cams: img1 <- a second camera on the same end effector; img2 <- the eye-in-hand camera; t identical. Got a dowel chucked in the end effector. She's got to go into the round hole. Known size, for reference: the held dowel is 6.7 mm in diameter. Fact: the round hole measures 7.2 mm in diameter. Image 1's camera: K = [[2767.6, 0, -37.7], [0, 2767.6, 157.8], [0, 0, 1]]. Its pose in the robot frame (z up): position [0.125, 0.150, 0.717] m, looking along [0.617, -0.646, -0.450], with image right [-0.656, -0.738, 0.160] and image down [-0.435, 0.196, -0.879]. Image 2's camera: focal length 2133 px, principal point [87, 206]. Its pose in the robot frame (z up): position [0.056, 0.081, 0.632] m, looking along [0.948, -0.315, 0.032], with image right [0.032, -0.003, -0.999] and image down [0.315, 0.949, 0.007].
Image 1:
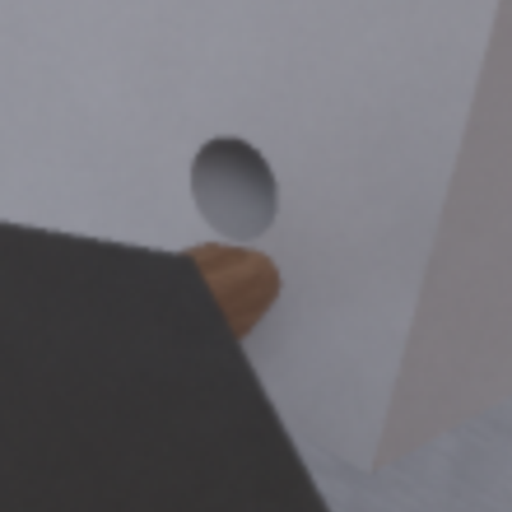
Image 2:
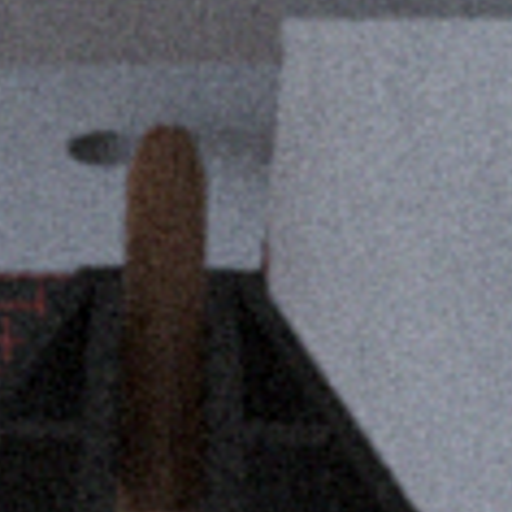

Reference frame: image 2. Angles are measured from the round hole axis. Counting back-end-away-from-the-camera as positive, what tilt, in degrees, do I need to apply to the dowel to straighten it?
-2.4 degrees

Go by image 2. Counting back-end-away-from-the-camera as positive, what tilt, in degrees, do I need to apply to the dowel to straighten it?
-2.4 degrees

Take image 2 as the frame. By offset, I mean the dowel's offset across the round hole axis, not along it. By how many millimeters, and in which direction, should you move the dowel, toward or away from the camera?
3.5 mm away from the camera

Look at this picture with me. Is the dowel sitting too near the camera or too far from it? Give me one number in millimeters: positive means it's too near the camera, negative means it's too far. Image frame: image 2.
+3.5 mm

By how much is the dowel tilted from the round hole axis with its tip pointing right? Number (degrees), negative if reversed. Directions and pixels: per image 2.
1.4

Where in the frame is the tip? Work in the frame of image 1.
[257, 278]

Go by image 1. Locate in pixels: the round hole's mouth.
[233, 189]

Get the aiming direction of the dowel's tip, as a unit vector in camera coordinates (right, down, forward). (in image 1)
[0.70, -0.20, 0.69]

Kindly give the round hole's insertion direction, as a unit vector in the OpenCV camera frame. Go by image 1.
[0.67, -0.24, 0.70]

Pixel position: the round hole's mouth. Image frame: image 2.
[107, 149]

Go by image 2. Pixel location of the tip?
[167, 133]

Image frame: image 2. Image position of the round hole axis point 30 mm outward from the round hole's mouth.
[106, 496]

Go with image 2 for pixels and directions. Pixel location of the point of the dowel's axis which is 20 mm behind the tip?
[163, 366]

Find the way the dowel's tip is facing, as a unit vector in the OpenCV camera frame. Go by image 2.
[0.03, -0.93, 0.36]

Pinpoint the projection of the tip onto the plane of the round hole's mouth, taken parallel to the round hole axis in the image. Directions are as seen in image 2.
[167, 130]

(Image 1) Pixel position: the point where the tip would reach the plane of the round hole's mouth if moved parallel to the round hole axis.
[259, 277]

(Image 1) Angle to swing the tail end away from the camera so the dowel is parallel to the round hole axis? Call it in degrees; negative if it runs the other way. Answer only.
-0.7

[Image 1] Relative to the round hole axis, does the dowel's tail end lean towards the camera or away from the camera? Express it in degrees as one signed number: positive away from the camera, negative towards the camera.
0.7
